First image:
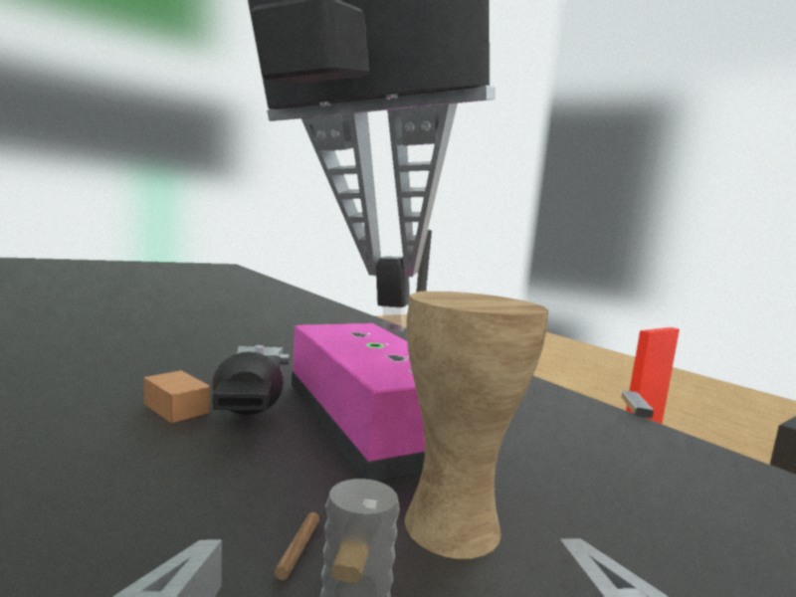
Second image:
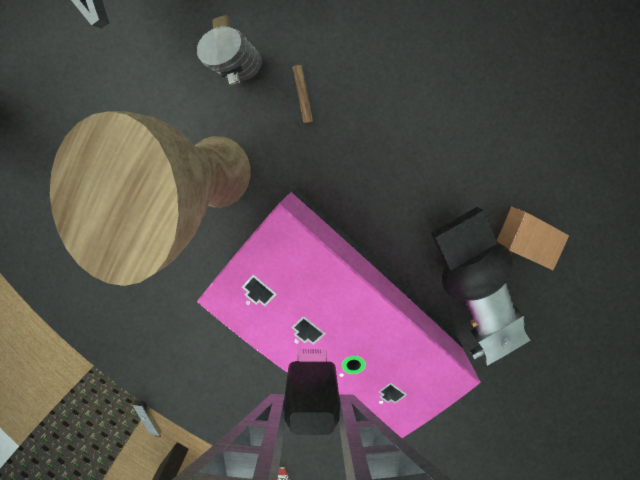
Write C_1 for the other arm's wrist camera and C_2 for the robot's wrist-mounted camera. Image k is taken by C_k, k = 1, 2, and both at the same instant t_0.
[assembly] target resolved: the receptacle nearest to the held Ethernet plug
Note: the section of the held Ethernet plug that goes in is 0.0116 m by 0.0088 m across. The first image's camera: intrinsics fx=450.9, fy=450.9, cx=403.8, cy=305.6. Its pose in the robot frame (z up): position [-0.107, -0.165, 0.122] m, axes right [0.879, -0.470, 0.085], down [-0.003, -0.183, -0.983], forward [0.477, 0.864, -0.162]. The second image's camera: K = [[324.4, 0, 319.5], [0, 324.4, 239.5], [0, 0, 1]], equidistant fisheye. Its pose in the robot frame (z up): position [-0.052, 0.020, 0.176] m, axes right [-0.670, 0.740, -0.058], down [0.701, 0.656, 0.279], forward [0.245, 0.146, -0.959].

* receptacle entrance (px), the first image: (395, 358)
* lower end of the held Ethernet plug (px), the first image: (394, 329)
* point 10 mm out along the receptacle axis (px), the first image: (397, 341)
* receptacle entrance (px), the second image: (308, 330)
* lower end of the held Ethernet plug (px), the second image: (312, 355)
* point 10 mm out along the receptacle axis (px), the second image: (306, 342)
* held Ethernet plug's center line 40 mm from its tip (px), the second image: (312, 417)
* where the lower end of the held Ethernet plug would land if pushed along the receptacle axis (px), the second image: (314, 334)
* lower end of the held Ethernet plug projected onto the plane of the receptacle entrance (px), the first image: (392, 356)
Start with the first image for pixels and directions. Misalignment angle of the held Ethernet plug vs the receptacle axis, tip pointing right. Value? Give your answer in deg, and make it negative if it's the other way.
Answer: 6
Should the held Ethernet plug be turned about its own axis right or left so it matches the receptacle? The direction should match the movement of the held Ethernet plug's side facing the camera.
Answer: left
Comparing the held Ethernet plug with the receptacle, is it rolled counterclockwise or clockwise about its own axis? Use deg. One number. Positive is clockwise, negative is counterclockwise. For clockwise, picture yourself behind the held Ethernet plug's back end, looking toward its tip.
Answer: -42
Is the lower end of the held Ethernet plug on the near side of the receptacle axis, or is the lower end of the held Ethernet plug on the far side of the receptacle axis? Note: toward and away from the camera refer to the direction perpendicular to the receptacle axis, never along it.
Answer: far side
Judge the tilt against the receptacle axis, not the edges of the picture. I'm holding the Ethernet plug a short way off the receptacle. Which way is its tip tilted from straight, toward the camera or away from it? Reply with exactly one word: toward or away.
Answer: away
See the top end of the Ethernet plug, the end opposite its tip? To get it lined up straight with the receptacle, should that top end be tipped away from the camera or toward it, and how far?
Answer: Away from the camera, 4 degrees.
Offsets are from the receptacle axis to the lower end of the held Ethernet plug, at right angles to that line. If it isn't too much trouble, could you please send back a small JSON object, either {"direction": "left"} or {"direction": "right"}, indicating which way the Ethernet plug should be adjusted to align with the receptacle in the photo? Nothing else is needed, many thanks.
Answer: {"direction": "right"}
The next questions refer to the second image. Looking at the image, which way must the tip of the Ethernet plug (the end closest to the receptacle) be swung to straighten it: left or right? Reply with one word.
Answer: right
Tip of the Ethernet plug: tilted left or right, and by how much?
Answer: Left by 4°
